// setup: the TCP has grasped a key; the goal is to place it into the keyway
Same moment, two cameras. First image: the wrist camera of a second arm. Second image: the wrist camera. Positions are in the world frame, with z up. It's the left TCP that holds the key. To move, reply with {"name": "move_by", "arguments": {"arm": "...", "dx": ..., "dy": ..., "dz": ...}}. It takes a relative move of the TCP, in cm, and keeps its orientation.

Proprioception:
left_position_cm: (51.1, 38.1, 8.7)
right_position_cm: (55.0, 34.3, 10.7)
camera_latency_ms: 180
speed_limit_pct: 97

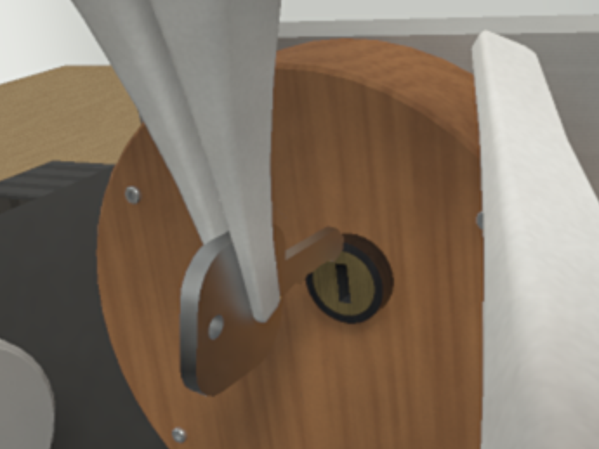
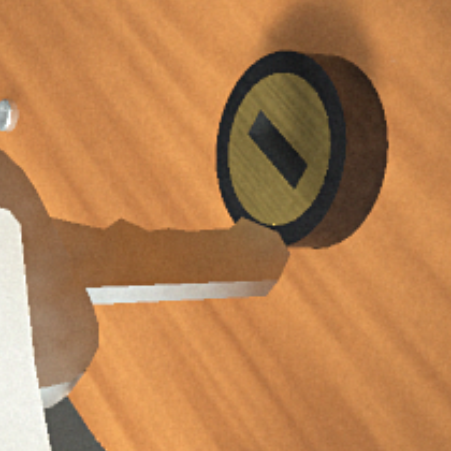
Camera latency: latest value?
180 ms
